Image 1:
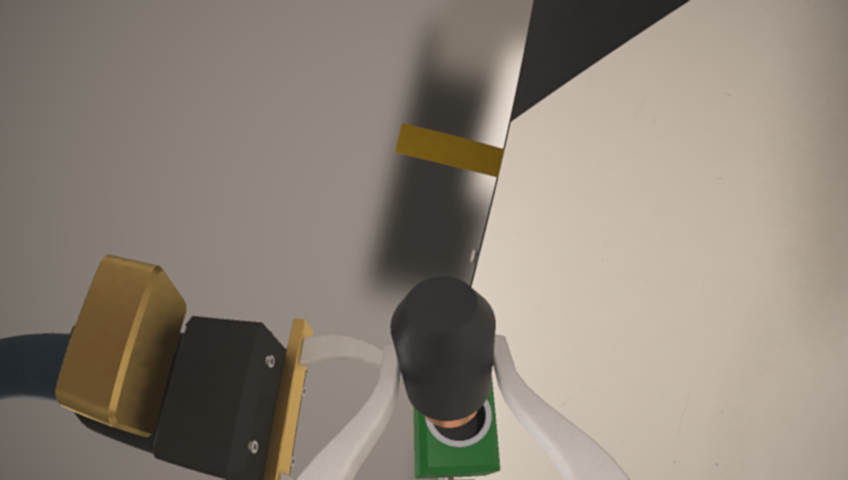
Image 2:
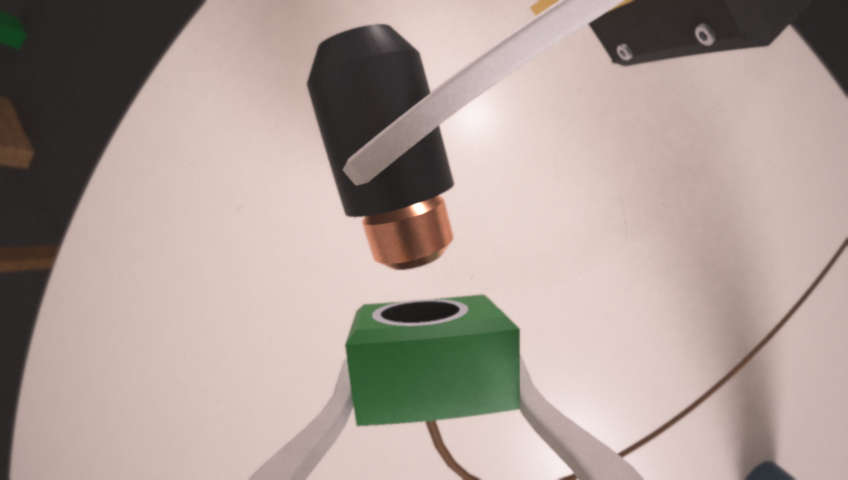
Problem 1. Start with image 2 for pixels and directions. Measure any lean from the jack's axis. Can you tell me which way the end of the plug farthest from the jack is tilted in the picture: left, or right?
Left

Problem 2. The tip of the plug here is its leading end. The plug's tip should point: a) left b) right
a

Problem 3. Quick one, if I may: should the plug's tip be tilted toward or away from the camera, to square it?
Toward

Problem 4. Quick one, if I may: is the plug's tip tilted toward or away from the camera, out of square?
Away

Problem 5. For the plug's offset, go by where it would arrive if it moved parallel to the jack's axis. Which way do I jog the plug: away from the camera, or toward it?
away

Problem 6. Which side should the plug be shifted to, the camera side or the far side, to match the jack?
The far side, 5 mm.

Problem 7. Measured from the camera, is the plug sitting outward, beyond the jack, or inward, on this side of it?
Inward
